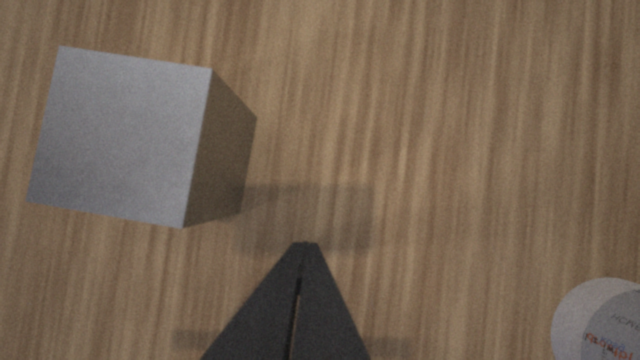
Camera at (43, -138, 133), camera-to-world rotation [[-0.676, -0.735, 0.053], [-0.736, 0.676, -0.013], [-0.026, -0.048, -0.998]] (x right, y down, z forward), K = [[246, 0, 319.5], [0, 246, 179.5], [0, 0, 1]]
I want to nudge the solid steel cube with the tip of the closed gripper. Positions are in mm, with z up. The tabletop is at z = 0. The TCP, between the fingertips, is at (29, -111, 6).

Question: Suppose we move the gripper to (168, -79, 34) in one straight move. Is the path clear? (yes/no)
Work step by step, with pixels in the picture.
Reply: Path of the gripper's tip: (305, 248) to (24, 69)
Height above the table: 6 mm to 34 mm
After 33 mm, a finger hits the solid steel cube at (216, 219).
Answer: no

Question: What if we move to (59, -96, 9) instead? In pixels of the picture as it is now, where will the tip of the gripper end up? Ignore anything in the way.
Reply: (243, 227)

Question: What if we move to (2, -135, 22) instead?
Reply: (385, 267)

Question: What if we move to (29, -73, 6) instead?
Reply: (251, 299)
